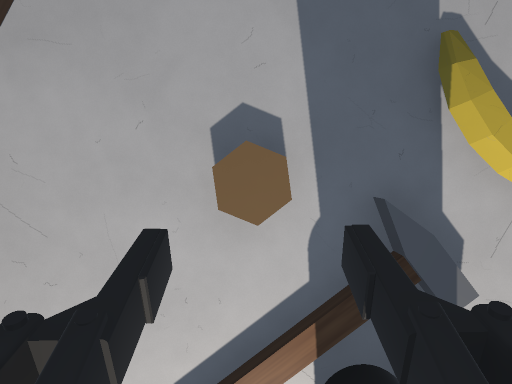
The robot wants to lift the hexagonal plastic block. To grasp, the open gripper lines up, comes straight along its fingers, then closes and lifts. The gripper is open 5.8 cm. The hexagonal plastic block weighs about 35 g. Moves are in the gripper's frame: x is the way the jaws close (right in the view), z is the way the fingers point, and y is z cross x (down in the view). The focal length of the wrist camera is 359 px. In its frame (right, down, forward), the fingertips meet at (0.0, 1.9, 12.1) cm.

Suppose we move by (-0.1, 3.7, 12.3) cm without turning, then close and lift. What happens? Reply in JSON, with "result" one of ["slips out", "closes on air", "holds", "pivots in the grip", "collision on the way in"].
{"result": "holds"}

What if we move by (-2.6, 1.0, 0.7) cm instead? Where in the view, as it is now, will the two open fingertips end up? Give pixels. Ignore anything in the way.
(106, 263) and (265, 260)

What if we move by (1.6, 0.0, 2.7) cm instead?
(223, 212) and (366, 209)
